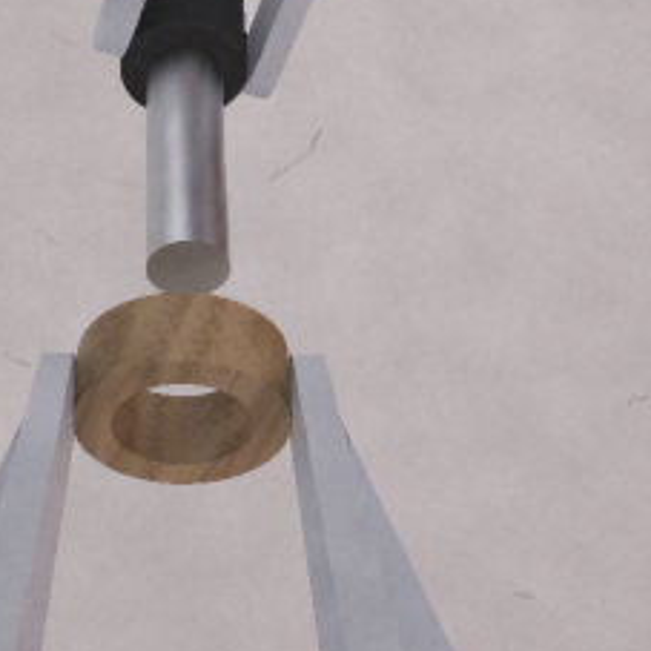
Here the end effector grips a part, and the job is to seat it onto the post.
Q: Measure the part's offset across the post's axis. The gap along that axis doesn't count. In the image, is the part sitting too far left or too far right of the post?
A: Left

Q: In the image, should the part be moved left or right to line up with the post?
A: Right

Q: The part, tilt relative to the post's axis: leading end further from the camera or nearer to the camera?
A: Nearer

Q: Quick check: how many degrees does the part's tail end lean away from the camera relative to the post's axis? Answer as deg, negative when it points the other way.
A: 2

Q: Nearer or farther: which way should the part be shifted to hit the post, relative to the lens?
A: Nearer

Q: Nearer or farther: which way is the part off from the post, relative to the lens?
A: Farther
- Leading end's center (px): [182, 356]
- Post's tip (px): [188, 269]
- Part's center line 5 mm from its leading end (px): [182, 391]
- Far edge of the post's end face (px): [188, 297]
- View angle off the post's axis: 48°
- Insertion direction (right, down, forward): [-0.02, -0.70, 0.72]
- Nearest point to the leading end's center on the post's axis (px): [189, 337]
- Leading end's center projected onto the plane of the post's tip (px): [181, 288]
